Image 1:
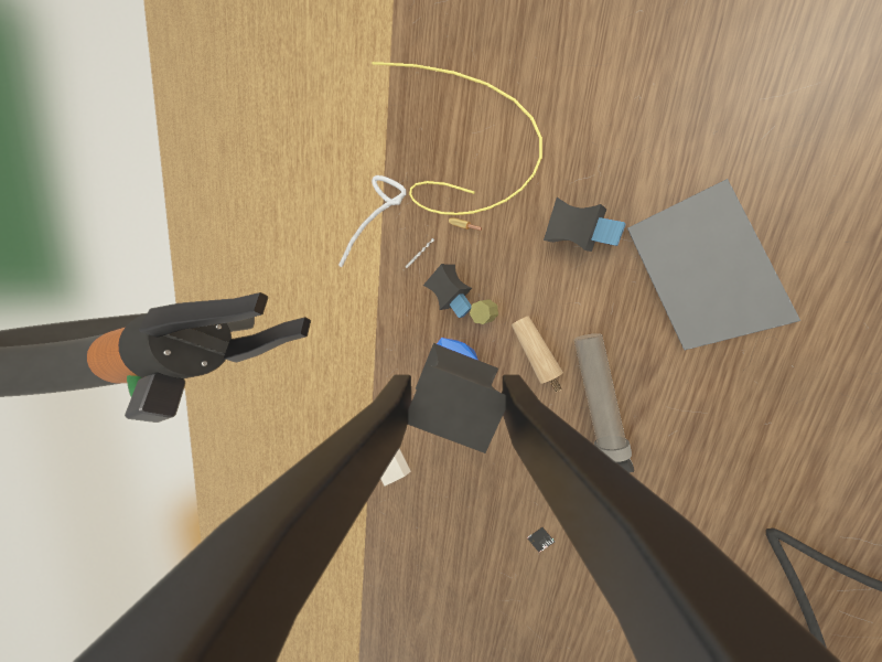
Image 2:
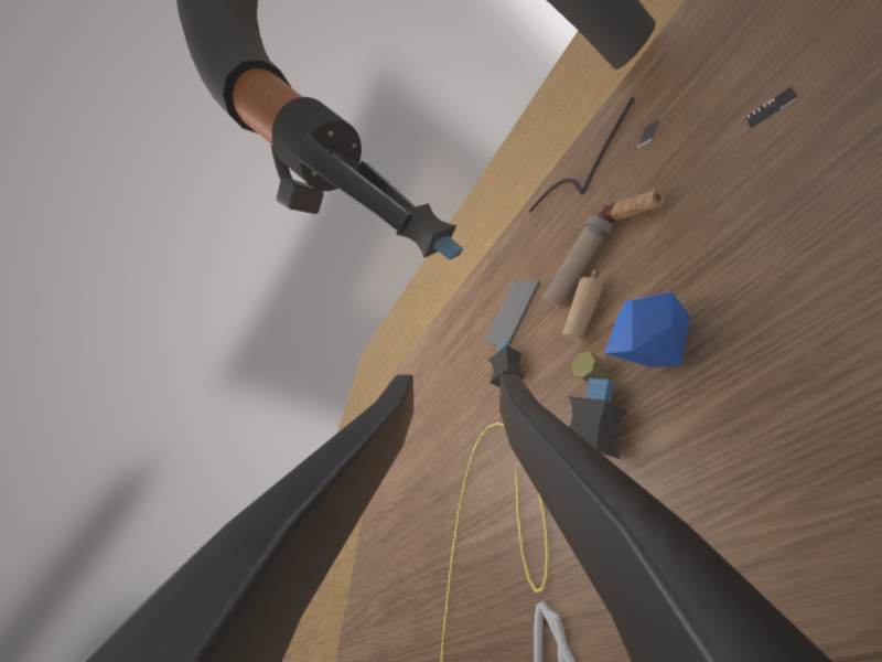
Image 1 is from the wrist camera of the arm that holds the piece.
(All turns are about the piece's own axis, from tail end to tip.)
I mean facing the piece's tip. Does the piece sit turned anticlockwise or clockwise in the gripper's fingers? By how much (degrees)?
22° anticlockwise

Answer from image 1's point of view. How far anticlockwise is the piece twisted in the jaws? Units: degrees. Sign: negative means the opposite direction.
-22

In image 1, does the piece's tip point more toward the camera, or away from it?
away

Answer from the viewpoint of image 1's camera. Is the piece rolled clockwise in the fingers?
yes
